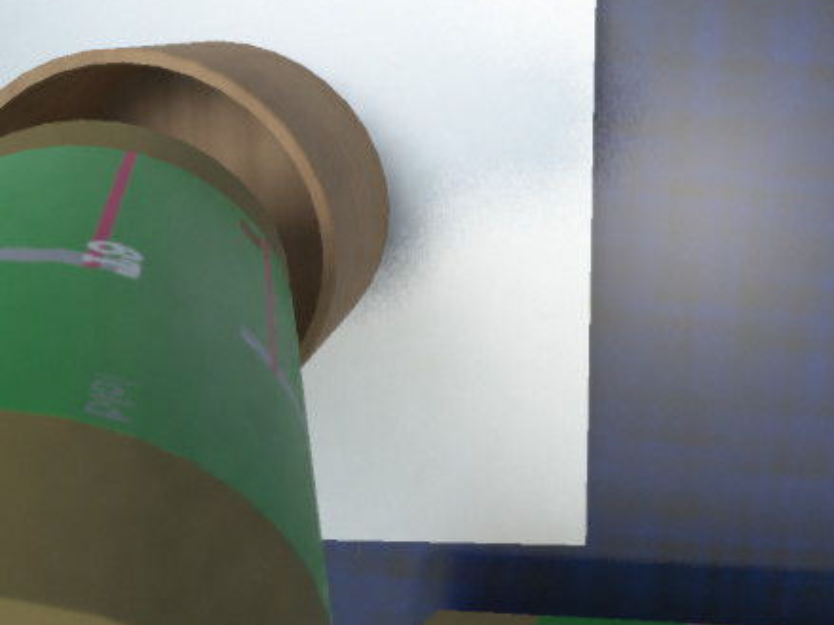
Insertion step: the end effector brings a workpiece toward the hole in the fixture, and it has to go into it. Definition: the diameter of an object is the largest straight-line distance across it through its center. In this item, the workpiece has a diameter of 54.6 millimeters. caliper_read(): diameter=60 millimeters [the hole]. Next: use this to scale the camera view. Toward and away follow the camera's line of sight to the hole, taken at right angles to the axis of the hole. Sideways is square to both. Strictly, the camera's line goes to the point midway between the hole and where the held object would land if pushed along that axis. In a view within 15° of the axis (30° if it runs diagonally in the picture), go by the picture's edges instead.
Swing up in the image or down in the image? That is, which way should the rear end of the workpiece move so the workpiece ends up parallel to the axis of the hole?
up

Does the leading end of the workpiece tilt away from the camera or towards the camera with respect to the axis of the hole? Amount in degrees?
away, 13 degrees

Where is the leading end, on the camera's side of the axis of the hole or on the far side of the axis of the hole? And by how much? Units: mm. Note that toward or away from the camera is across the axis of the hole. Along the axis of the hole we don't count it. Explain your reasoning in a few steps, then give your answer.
Leading end at (105,291), hole at (137,250)
Gap along the axis ≈ 9.9 mm
Pushed straight in, it lands at (132,276)
Its miss has a component of 18.4 px away from the camera
Scale that way ≈ 5.88 px/mm
Offset = 18.4 / 5.88 = 3.1 mm
Answer: far side, 3.1 mm

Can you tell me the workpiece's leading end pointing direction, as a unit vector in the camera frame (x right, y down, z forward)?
[-0.31, -0.33, 0.89]

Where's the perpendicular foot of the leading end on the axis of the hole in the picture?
(110,264)
